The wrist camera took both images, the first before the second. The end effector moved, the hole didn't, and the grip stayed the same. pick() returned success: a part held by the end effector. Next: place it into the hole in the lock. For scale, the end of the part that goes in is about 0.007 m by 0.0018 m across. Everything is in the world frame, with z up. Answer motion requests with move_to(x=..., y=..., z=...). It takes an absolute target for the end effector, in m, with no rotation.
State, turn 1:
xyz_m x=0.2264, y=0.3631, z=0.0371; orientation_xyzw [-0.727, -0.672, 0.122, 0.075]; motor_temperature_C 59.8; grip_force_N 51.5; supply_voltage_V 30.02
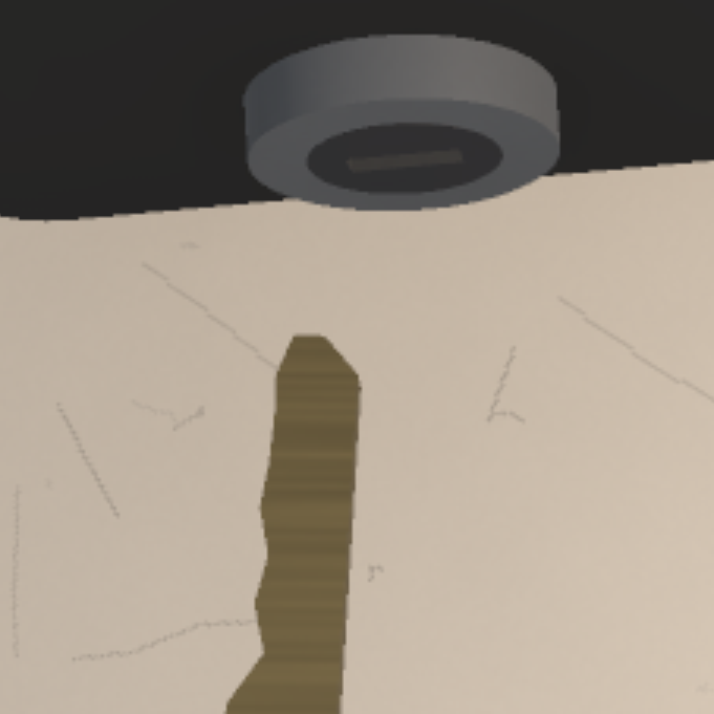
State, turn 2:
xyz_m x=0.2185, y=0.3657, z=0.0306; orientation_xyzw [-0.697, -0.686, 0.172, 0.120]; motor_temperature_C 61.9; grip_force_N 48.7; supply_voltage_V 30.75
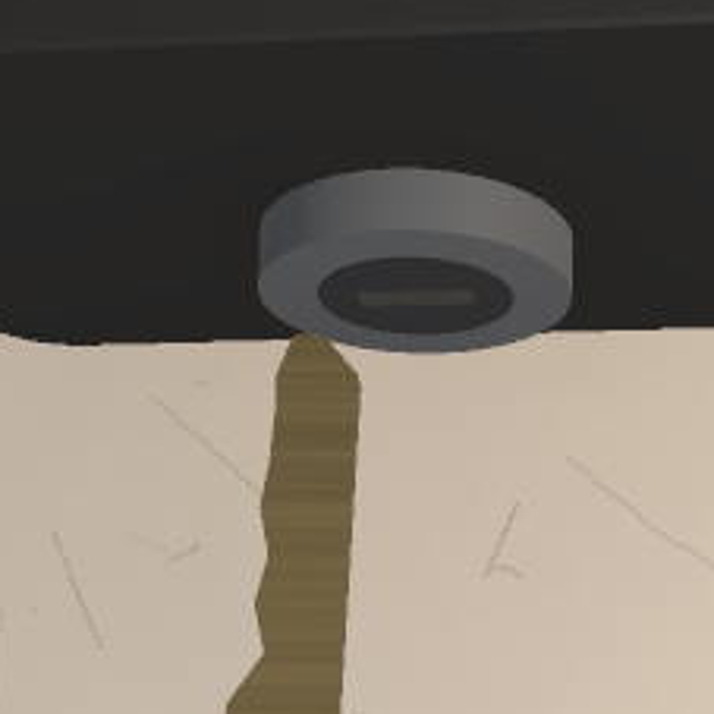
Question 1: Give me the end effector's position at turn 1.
x=0.2264, y=0.3631, z=0.0371

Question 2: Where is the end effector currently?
x=0.2185, y=0.3657, z=0.0306
